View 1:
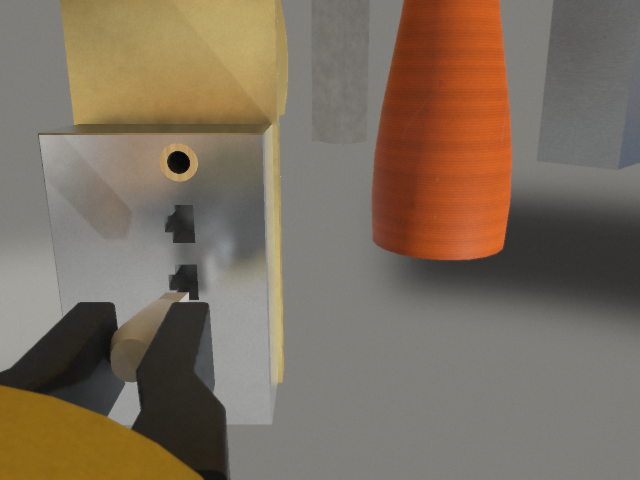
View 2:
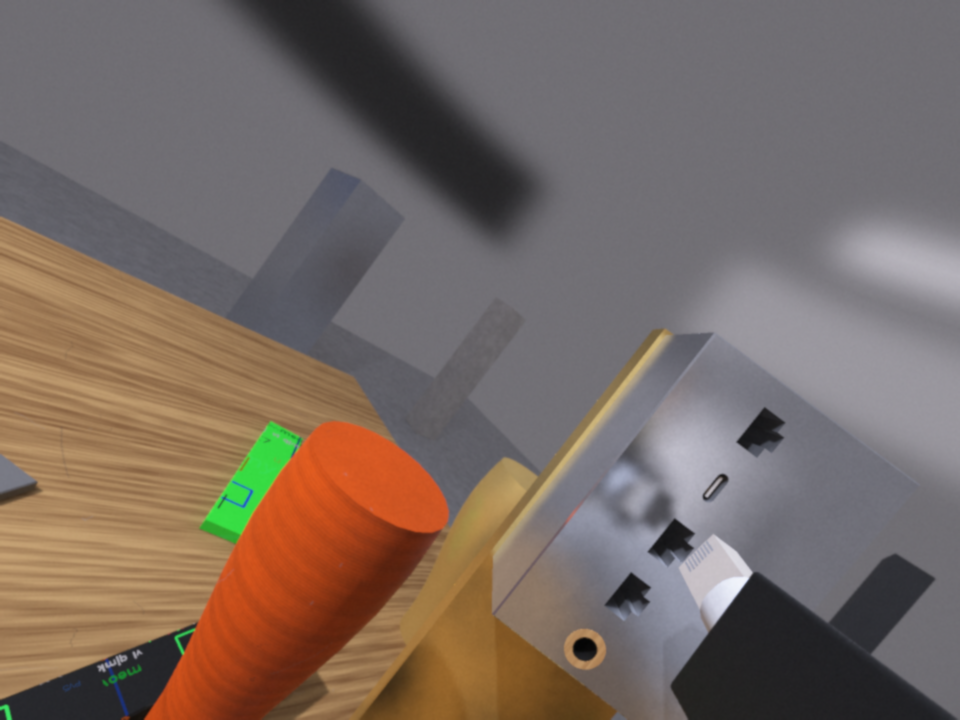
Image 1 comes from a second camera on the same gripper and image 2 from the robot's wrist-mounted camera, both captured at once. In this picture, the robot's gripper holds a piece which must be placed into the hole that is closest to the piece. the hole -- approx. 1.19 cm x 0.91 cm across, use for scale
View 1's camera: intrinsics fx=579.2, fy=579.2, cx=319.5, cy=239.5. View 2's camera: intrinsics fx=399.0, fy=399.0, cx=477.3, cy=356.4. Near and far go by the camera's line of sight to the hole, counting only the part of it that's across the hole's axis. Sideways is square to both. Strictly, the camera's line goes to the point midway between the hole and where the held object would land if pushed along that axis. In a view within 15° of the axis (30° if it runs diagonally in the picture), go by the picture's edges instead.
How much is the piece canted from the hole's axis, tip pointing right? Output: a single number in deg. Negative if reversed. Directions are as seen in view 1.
5
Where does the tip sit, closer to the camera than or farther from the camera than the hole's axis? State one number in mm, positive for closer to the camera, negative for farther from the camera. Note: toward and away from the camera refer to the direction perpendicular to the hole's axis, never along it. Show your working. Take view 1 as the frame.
View 1: tip at (178, 311), hole at (186, 282)
View 2: tip at (706, 559), hole at (671, 542)
Let g be the gap along the axis, d the offset away from view 1's camera, and s the offset to the right in view 1
s ≈ 2.3 mm
In view 1 it looks 8.5 mm out along the axis: 0.4 g + 0.91 d - 0.01 s = 8.5
In view 2 it looks 6.8 mm out along the axis: 0.55 g + 0.29 d - 0.78 s = 6.8
Solving: g = 13.9 mm, d = 3.3 mm
So: -3.3
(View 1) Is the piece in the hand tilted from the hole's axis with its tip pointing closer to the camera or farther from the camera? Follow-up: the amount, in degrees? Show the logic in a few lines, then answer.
If it were straight, the piece would be seen about 27° from end-on
It's seen about 19° from end-on
Its rear end leans 27 - 19 = 8° closer to the camera, so its tip points farther from the camera
So: 8° farther
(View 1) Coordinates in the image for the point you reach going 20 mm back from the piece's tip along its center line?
(160, 330)
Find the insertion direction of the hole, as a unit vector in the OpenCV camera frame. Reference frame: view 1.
[0.00, -0.28, 0.96]
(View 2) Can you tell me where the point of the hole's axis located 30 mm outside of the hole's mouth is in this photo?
(737, 618)
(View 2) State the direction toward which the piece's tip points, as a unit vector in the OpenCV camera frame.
[0.15, -0.15, 0.98]
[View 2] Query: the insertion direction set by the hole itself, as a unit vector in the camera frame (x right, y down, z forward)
[0.05, -0.03, 1.00]
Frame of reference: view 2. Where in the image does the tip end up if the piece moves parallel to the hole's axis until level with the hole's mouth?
(679, 531)
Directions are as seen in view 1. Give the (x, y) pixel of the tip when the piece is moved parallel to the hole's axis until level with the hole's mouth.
(188, 293)
